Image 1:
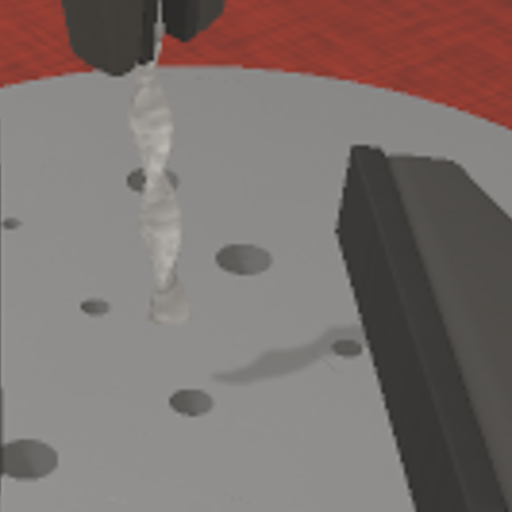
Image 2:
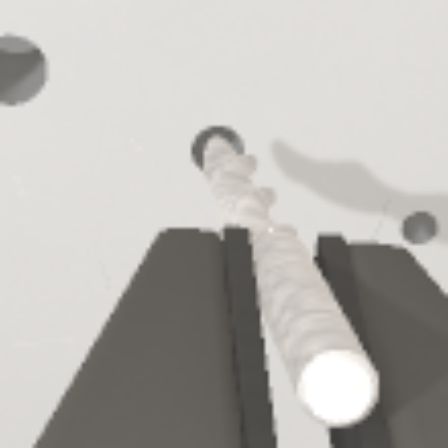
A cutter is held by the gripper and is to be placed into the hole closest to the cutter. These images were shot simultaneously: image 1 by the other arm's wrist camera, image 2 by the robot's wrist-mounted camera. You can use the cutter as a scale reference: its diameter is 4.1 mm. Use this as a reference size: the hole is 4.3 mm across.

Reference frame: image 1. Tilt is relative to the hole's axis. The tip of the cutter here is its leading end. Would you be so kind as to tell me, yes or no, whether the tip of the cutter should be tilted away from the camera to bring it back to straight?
Yes
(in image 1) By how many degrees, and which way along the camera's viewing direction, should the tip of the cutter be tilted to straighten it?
7° away from the camera
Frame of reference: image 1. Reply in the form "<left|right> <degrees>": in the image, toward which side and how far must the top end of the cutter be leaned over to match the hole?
right 6
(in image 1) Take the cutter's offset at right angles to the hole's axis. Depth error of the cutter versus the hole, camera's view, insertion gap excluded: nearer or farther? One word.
farther
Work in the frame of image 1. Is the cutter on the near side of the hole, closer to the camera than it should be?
No
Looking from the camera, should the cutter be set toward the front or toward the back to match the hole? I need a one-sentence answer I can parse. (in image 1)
It should be set toward the front.
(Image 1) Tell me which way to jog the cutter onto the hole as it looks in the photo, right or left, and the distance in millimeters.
Right, 2 millimeters
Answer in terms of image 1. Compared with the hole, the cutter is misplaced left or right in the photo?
Left
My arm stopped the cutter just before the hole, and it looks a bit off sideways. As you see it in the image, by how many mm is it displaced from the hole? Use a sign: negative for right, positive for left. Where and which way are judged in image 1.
+2 mm
